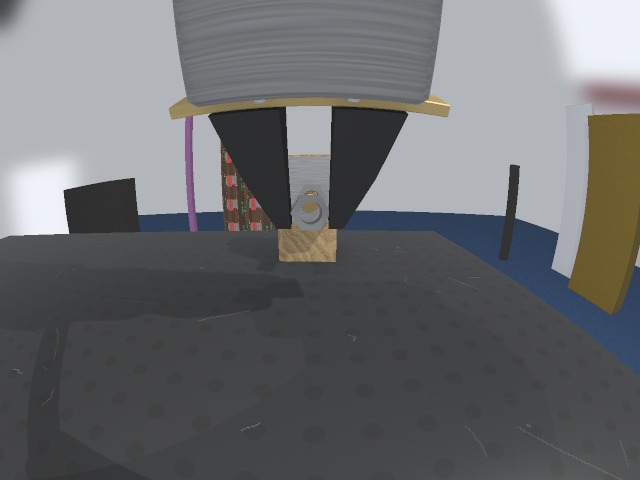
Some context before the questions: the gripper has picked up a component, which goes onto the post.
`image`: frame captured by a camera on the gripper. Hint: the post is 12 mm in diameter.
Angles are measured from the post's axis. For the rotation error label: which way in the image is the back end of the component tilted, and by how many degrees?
Right, 8.4°

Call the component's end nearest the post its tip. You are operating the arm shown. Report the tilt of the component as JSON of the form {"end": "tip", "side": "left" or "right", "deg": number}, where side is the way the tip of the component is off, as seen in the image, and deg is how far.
{"end": "tip", "side": "left", "deg": 8.4}

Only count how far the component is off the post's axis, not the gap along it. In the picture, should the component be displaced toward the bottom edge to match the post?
No
